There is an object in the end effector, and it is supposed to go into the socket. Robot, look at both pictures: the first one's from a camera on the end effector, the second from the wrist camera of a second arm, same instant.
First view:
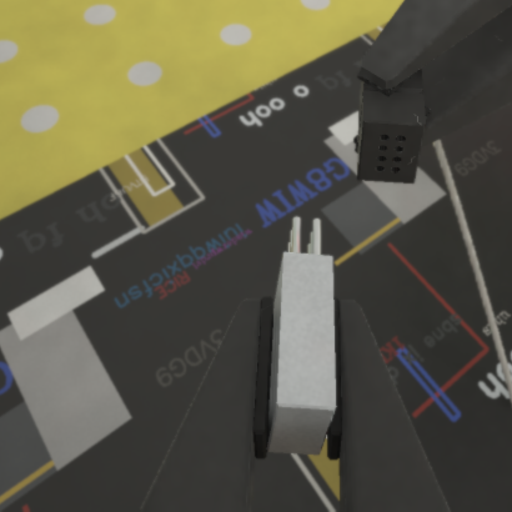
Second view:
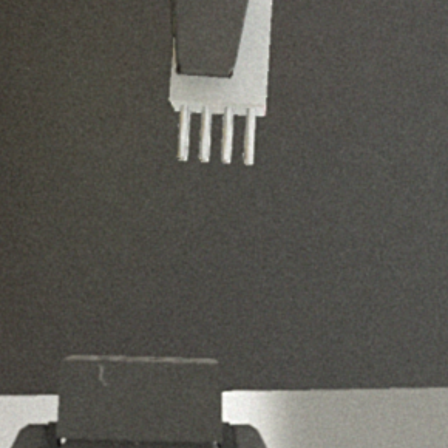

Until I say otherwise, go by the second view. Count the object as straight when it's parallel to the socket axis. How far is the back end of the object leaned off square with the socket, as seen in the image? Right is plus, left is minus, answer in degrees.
3°

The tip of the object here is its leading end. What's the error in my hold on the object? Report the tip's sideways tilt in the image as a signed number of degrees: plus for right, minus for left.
-3°

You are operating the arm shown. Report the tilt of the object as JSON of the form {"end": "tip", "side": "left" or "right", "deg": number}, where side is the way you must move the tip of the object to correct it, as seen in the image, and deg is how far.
{"end": "tip", "side": "right", "deg": 3}

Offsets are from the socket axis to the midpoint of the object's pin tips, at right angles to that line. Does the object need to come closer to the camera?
Yes.

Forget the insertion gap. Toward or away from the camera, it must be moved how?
Toward the camera

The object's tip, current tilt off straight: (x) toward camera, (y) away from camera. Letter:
y

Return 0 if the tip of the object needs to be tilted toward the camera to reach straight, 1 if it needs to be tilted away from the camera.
0

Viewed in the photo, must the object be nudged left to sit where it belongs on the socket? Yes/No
Yes

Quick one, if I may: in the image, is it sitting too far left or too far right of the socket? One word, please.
right

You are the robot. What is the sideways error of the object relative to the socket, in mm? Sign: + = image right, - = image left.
+10 mm
